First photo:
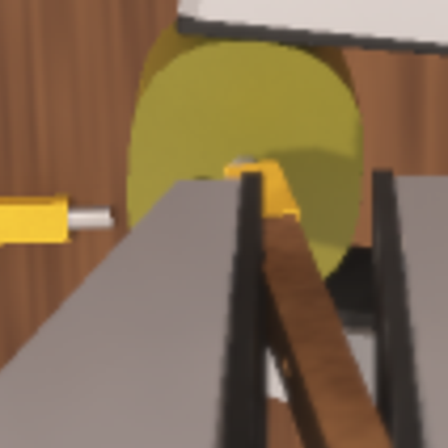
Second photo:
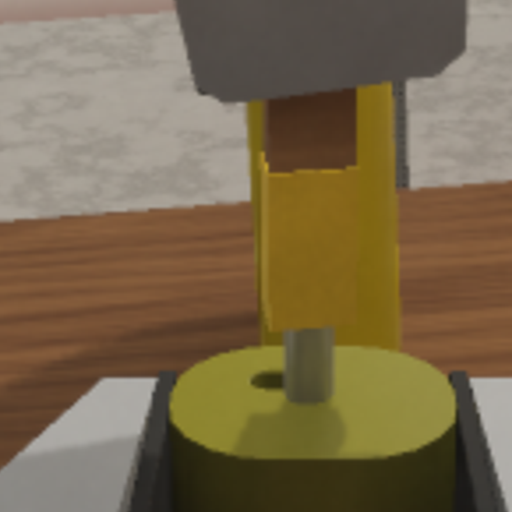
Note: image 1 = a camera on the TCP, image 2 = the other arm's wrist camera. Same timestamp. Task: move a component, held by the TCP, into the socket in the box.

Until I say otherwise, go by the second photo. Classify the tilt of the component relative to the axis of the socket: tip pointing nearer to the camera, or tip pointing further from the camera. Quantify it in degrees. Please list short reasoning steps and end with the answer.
If it were straight, the component would be seen about 63° from end-on
It's seen about 57° from end-on
Its tail end leans 63 - 57 = 6° nearer to the camera, so its tip points further from the camera
Answer: 6 degrees further

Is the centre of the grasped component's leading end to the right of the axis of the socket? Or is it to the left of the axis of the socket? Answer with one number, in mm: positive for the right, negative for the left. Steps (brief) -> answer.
Tip at (309, 394), socket at (277, 379)
Gap along the axis ≈ 0.3 mm
Pushed straight in, it lands at (309, 398)
Its miss has a component of 31.4 px to the right
Scale that way ≈ 13.32 px/mm
Offset = 31.4 / 13.32 = 2.4 mm
Answer: 2.4

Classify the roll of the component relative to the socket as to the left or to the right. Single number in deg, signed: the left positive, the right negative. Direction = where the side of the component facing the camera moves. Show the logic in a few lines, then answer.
Across its tip, its midline runs from (285, 397) to (332, 392)
Matched to the socket, that would run from (285, 394) to (333, 394)
So it's rolled about 9° to the right
Answer: -9

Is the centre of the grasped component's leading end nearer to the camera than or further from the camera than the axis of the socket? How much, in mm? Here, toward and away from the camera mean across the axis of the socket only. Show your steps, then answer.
The second photo: tip at (309, 394), socket at (277, 379)
The first photo: tip at (244, 177), socket at (202, 203)
Let g be the gap along the axis, d the offset away from the second photo's camera, and s the offset to the right in the second photo
s ≈ 2.4 mm
In the second photo it looks -1.1 mm out along the axis: 0.9 g + 0.44 d = -1.1
In the first photo it looks 3.2 mm across the axis (right is positive): -1.0 d + 0.01 s = 3.2
Solving: g = 0.3 mm, d = -3.2 mm
Answer: 3.2 mm nearer
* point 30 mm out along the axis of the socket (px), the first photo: (196, 341)
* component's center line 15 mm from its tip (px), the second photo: (308, 213)
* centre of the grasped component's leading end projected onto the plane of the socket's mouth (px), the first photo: (244, 176)

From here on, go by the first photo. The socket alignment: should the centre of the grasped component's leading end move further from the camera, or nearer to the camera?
further
